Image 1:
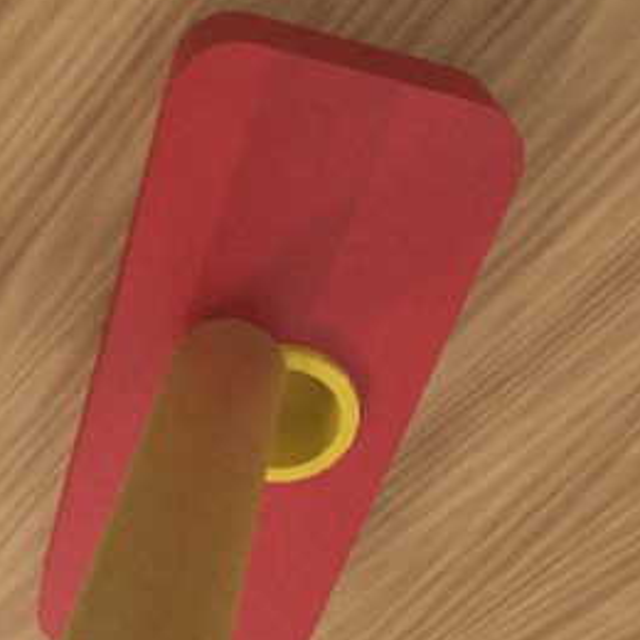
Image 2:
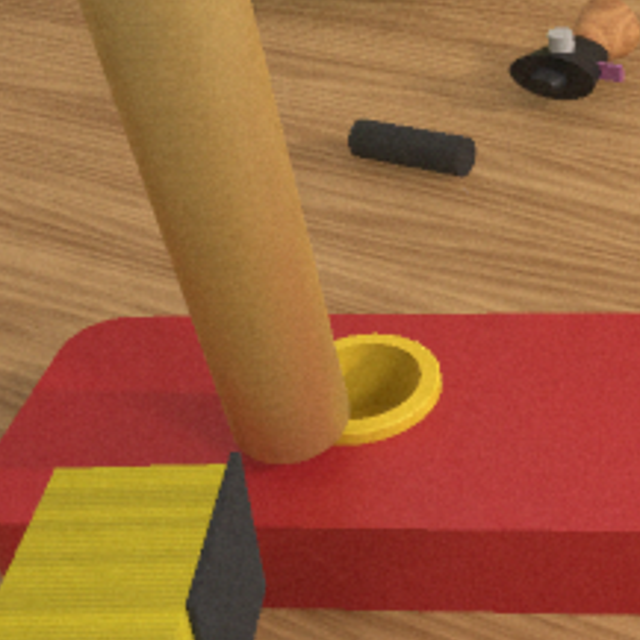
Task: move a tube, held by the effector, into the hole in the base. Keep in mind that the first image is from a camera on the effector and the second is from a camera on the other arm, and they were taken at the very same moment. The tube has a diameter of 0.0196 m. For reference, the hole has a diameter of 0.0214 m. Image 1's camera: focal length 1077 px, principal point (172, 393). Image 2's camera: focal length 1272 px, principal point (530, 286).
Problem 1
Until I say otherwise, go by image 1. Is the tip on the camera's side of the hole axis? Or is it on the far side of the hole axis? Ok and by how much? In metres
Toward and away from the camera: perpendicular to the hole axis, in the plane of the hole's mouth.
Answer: Camera's side, 0.0126 m
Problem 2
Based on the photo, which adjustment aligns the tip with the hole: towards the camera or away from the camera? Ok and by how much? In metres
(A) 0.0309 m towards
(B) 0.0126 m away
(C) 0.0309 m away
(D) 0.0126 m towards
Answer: B
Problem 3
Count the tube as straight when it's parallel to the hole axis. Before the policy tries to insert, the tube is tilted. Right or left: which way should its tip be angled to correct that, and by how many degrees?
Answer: Left, 10 degrees
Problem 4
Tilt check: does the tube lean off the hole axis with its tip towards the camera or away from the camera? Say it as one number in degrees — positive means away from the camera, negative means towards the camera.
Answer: 2
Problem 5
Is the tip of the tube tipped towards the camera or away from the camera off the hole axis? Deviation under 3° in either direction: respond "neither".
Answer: neither
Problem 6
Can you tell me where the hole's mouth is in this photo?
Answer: (280, 420)
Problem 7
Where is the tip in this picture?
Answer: (229, 369)
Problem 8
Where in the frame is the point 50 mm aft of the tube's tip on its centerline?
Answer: (170, 563)
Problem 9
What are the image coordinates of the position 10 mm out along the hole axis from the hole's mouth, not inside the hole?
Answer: (284, 454)
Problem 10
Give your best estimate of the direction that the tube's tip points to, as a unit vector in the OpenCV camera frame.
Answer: [0.20, -0.52, 0.83]
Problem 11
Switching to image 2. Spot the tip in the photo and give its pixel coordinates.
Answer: (291, 416)
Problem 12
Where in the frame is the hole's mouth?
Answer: (359, 380)
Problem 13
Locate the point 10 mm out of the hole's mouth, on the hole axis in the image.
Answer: (350, 334)
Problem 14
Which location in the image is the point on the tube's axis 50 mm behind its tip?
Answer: (222, 186)
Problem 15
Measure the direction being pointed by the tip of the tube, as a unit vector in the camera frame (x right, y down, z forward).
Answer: [0.06, 0.71, 0.70]
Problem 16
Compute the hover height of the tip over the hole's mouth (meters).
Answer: 0.0019 m
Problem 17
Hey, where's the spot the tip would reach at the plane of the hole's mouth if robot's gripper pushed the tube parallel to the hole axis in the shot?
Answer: (293, 425)
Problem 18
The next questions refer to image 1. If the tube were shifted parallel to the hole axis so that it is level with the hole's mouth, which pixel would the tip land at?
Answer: (228, 363)
